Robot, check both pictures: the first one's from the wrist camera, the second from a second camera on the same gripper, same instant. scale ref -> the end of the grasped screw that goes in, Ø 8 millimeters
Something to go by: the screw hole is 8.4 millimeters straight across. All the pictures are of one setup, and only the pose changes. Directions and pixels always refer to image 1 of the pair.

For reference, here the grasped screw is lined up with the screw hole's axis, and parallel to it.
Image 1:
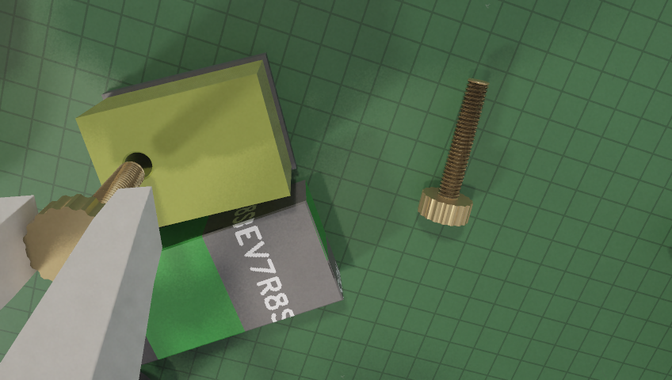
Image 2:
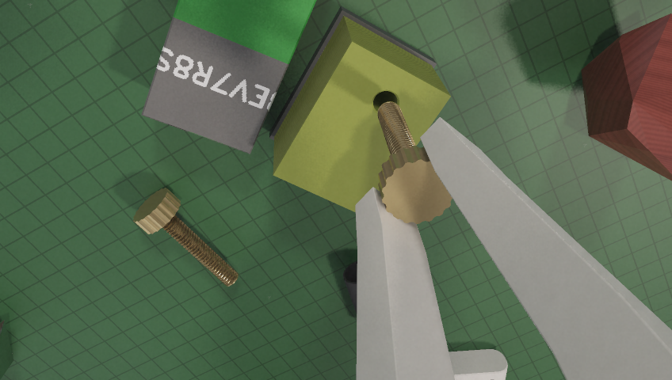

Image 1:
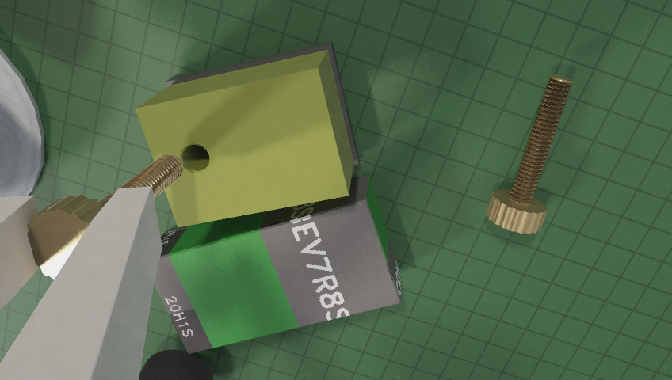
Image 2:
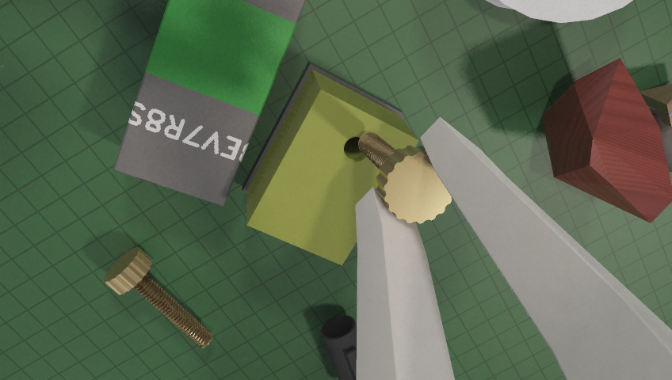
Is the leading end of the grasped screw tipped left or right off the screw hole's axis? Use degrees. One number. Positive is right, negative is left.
7
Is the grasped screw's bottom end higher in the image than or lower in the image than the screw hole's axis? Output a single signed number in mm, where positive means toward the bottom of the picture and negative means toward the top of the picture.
0.3
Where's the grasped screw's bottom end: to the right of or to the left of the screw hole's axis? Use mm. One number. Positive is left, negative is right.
5.3
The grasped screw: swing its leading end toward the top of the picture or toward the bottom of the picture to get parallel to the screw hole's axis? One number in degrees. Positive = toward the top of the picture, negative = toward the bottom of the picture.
-1
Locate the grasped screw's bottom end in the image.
(171, 166)
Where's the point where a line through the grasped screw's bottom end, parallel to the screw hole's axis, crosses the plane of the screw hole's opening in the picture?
(178, 159)
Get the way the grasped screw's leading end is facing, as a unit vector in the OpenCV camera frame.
[0.19, -0.38, 0.90]

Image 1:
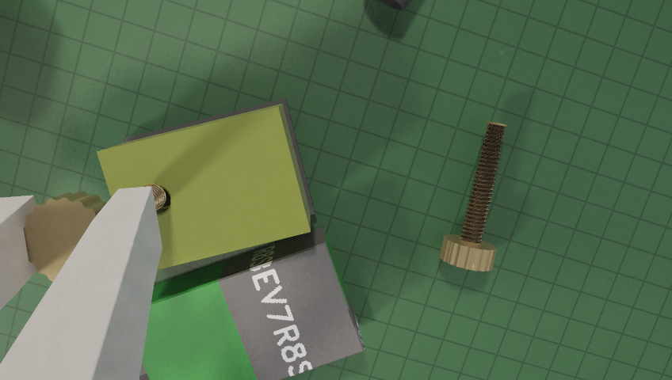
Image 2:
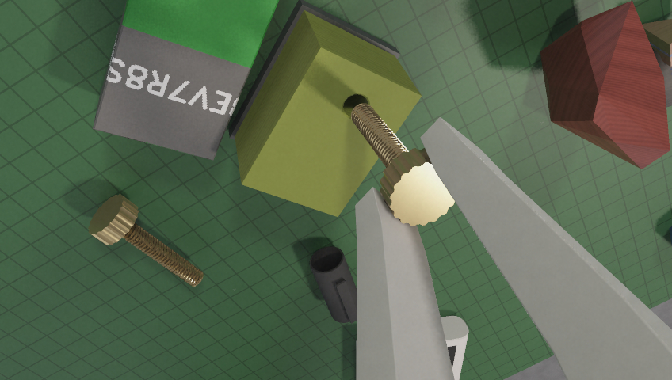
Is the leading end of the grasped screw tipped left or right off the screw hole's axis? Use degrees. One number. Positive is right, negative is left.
7
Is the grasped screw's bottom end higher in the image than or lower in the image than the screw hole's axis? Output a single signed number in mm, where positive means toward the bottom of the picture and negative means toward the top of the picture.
-1.8
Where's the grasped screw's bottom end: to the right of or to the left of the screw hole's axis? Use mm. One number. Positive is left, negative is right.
0.0
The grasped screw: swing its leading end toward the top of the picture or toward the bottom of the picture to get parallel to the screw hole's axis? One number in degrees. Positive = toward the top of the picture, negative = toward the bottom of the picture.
0
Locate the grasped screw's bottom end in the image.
(153, 196)
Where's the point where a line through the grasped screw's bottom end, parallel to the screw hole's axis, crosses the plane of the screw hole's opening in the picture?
(156, 194)
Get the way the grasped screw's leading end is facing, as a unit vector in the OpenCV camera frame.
[0.07, -0.18, 0.98]

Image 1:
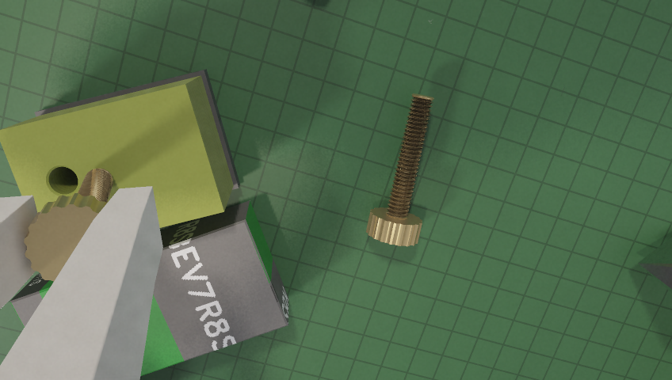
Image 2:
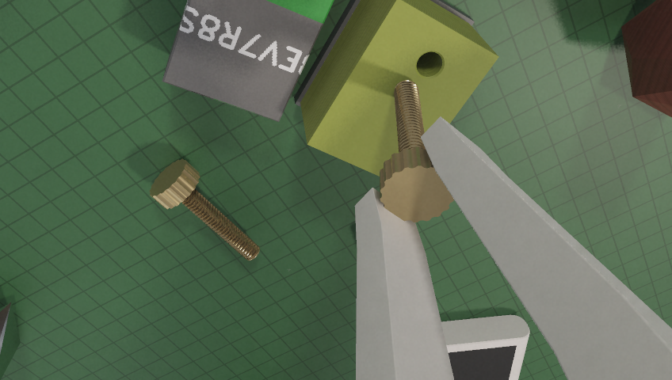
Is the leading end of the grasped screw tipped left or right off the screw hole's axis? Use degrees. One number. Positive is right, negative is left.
-10
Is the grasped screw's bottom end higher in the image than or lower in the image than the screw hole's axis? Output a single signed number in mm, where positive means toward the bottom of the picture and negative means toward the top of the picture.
-0.1
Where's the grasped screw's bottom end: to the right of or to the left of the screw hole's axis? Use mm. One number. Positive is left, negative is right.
-10.7
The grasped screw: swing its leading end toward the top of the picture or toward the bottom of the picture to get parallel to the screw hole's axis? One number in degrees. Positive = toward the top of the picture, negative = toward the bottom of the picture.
-2
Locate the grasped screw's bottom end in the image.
(99, 180)
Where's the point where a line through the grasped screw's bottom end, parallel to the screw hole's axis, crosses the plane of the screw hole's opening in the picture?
(100, 180)
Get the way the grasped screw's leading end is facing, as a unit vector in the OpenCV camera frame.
[-0.25, -0.29, 0.92]

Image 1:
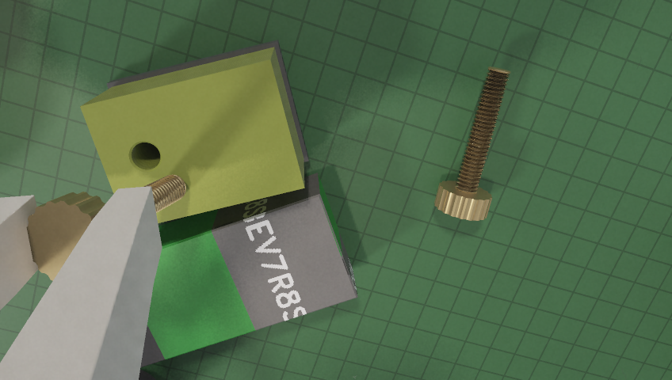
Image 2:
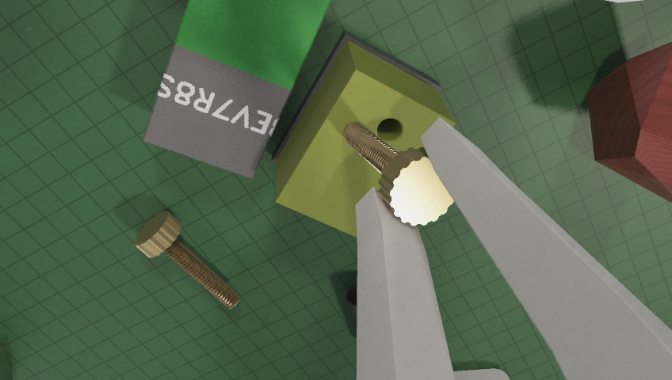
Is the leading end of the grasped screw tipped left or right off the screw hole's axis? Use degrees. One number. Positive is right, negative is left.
15
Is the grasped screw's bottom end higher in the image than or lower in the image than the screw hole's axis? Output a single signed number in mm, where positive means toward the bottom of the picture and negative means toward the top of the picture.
8.8
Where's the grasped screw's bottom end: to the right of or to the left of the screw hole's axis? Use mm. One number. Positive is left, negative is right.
-8.0
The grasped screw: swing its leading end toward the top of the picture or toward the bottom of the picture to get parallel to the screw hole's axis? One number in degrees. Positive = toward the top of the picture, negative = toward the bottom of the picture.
5
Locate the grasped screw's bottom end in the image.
(174, 187)
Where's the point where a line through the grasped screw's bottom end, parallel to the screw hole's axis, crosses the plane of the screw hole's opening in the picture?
(175, 184)
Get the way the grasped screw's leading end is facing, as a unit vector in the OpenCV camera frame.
[0.21, -0.24, 0.95]

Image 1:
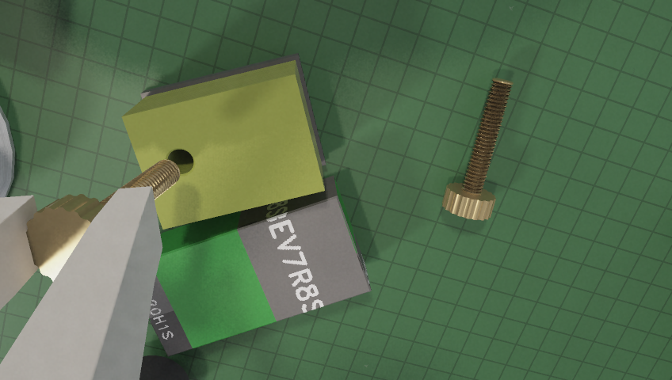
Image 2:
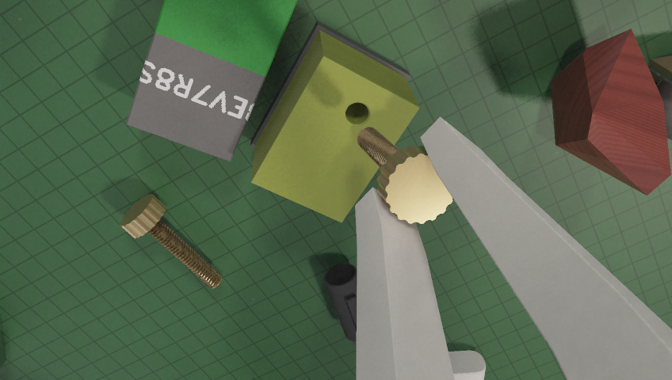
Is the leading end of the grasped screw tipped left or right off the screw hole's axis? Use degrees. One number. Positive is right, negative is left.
13
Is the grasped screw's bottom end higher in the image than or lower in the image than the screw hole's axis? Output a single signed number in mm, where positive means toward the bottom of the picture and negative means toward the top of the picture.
-2.3
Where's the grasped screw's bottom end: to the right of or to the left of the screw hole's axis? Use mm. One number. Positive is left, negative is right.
0.3
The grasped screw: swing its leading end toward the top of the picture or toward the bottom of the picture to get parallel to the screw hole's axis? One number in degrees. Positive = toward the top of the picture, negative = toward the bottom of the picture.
-1
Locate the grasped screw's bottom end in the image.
(168, 171)
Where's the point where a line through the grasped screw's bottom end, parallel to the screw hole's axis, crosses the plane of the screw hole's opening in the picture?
(178, 155)
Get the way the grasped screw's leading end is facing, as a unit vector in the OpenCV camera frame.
[0.17, -0.35, 0.92]
